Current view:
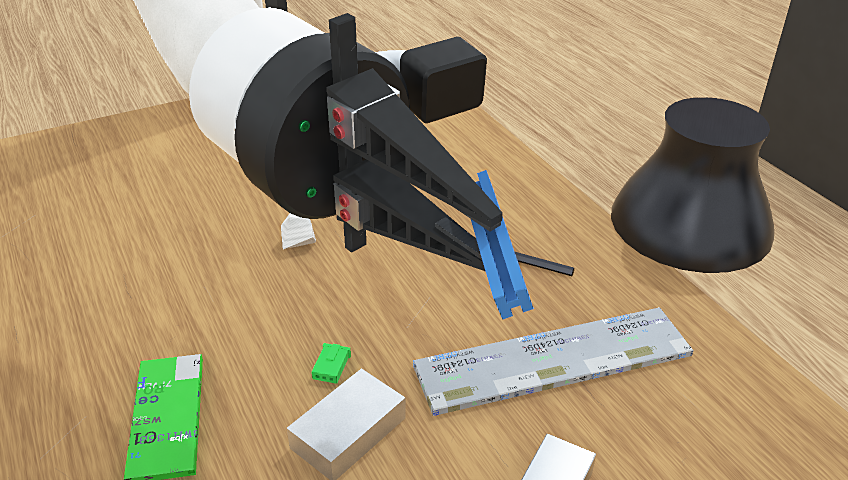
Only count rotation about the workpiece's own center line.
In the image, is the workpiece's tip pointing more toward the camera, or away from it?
Toward
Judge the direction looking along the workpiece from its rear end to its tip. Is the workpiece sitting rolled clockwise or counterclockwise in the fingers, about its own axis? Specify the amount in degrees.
20° clockwise
